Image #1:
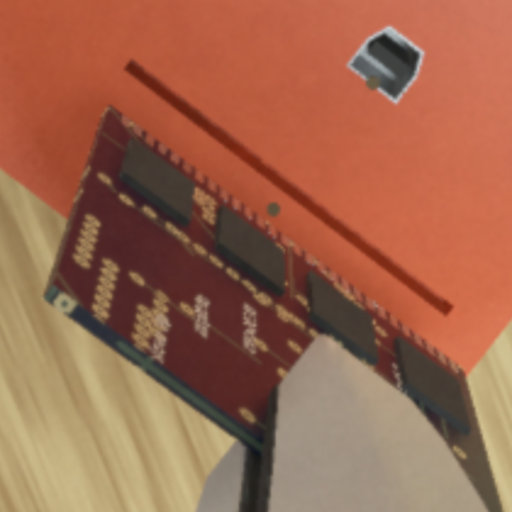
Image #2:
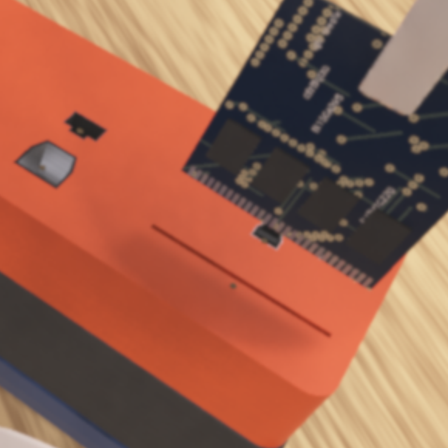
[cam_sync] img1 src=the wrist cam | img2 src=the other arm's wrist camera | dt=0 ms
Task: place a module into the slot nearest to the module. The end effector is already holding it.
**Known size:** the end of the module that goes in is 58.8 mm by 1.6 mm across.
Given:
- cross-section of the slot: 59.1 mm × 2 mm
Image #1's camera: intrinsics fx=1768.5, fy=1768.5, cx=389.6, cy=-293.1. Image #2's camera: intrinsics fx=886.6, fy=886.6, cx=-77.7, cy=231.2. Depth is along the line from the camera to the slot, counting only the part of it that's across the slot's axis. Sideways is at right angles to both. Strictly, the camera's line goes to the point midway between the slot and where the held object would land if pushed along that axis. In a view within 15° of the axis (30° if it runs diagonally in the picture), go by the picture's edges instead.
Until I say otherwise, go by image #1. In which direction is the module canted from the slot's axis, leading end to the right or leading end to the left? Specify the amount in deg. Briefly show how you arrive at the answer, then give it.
Leading end at x=284, y=242
30 mm back along its center line: x=288, y=332
If it were straight, that would be at x=275, y=329
The difference has a component of 13.2 px to the right
At about 8.77 px/mm, that's 13.2 / 8.77 = 1.5 mm
Its back end leans asin(1.5 / 30) = 3° that way, so its leading end points to the left
Answer: 3° left

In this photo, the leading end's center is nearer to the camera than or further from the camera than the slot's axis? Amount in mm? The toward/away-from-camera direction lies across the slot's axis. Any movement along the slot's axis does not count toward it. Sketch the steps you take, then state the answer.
Image #1: leading end at x=284, y=242, slot at x=289, y=188
Image #2: leading end at x=272, y=227, slot at x=238, y=278
Let g be the gap along the axis, d the offset away from image #1's camera, and s the offset to the right in image #1
s ≈ 0.1 mm
In image #1 it looks 6.8 mm out along the axis: 0.29 g + 0.96 d = 6.8
In image #2 it looks 16.8 mm out along the axis: 0.71 g - 0.6 d + 0.37 s = 16.8
Solving: g = 23.6 mm, d = 0.0 mm
Answer: 0.0 mm

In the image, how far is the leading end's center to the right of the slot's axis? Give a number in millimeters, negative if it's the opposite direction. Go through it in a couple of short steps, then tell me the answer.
Leading end at x=284, y=242, slot at x=289, y=188
Gap along the axis ≈ 23.7 mm
Pushed straight in, it lands at x=290, y=187
Its miss has a component of 0.9 px to the right
Scale that way ≈ 6.93 px/mm
Offset = 0.9 / 6.93 = 0.1 mm
Answer: 0.1

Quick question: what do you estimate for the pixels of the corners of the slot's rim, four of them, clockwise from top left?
x=134, y=60, x=451, y=304, x=443, y=314, x=126, y=71

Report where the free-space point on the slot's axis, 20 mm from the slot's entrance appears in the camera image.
x=284, y=233

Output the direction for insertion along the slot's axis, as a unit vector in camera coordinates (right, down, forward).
[-0.02, -0.03, 1.00]

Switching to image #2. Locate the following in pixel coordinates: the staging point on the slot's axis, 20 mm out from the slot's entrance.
x=266, y=236

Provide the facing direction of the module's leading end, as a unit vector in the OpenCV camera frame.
[-0.18, 0.62, 0.77]

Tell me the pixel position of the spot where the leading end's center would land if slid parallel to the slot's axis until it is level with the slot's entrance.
x=238, y=278
